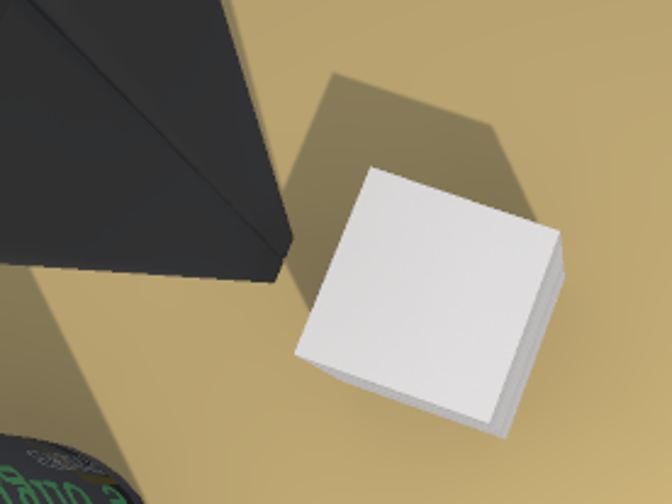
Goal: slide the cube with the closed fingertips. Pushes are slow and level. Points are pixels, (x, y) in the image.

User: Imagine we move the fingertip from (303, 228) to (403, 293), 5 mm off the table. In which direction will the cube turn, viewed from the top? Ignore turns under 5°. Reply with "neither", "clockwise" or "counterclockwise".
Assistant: neither
